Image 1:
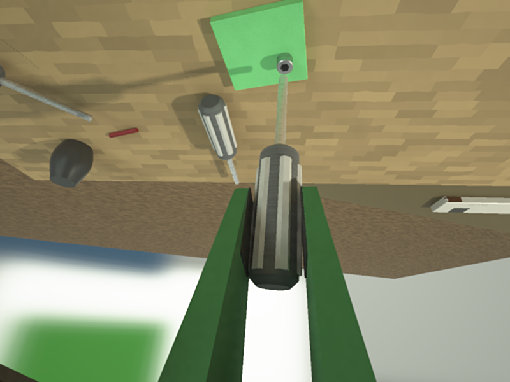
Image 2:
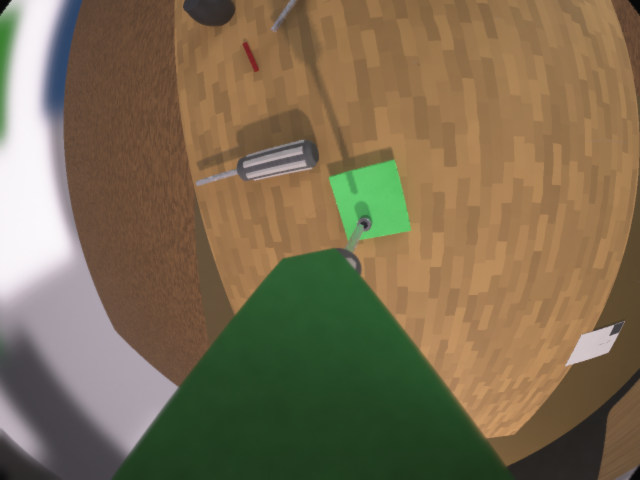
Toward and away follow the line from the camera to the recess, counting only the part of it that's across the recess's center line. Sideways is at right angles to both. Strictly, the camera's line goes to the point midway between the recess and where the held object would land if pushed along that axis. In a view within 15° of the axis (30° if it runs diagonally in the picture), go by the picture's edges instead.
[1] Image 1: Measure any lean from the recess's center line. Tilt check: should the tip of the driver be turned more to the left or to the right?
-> left
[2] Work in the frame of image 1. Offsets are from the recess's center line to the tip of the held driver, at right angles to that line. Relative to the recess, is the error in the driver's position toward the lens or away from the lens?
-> Away from the lens
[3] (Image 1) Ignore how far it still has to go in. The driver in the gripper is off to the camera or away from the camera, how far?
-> Away from the camera, 1.3 mm.
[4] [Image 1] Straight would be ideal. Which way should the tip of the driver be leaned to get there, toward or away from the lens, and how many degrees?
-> Toward the lens, 2°
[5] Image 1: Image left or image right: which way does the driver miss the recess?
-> Image left
